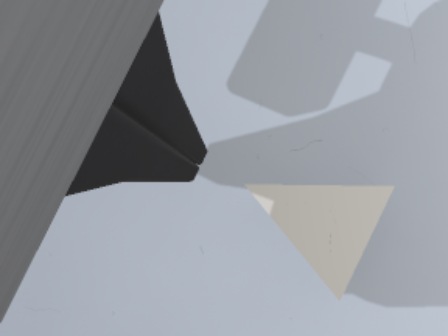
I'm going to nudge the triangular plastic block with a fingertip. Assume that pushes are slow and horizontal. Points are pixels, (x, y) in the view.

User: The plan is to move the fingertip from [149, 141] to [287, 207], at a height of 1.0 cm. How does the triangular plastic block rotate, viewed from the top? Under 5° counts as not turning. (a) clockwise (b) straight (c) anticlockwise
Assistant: b
